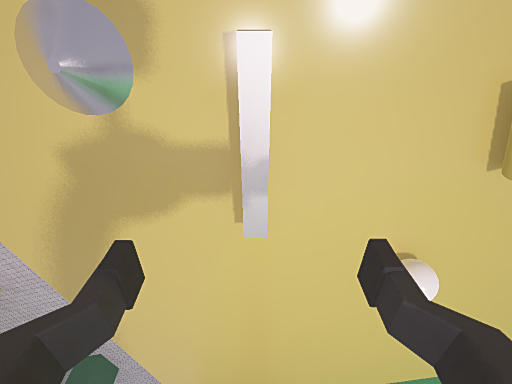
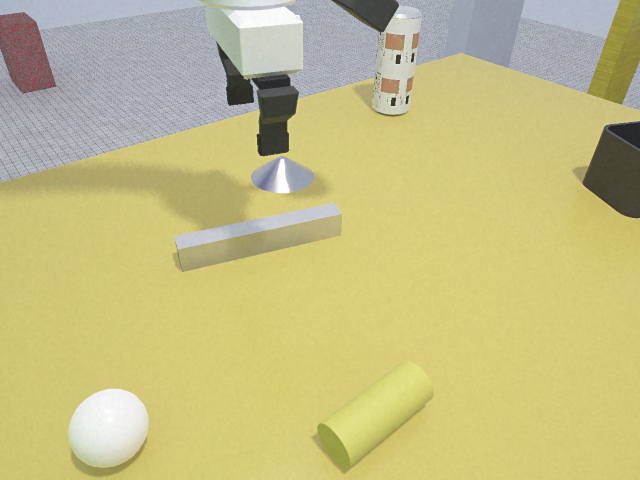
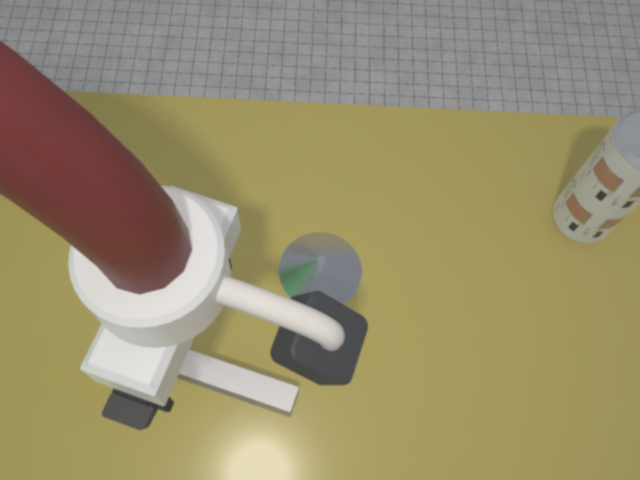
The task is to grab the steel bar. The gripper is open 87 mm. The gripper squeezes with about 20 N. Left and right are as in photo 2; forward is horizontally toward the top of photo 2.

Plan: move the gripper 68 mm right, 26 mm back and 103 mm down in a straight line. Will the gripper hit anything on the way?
Yes.
